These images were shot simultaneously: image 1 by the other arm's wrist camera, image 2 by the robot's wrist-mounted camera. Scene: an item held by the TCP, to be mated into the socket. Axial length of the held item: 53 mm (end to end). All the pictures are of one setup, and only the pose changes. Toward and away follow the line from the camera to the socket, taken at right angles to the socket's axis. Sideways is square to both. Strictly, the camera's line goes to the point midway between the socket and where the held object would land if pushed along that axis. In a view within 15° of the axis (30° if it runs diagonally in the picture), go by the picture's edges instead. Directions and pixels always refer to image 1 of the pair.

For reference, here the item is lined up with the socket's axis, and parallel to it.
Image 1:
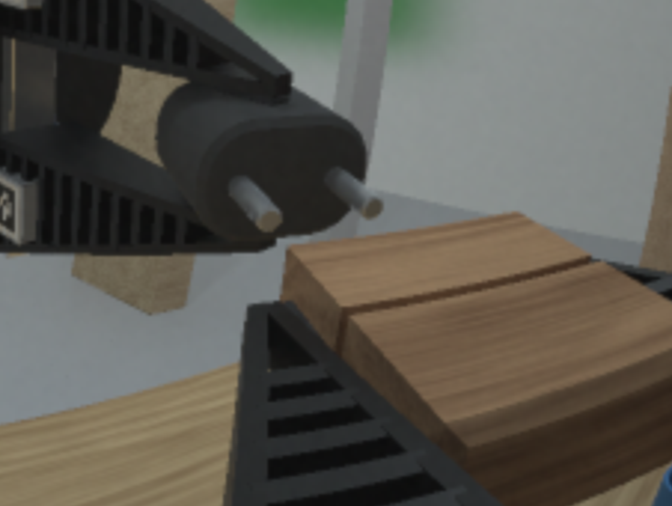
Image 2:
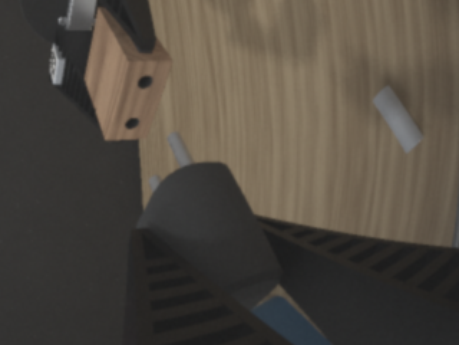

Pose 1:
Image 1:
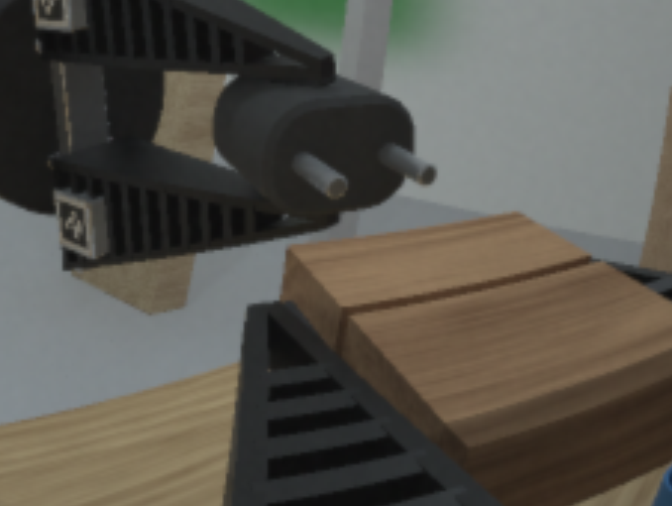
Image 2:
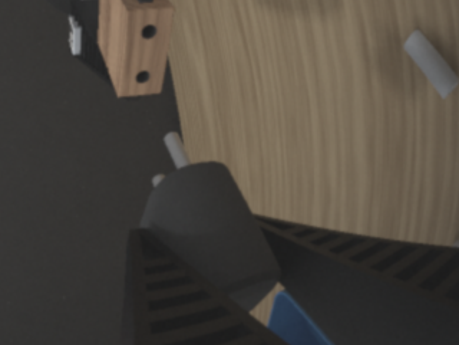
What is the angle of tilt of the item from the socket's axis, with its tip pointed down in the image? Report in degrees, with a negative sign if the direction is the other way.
-2
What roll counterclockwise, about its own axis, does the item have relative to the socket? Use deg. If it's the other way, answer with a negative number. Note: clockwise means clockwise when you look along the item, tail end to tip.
0
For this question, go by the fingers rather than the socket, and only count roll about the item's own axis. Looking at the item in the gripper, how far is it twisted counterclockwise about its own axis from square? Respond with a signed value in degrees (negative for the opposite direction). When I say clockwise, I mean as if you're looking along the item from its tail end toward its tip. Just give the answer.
+7
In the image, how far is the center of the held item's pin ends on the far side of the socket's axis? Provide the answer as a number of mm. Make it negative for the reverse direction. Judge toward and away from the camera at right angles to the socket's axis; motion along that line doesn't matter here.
+11.1
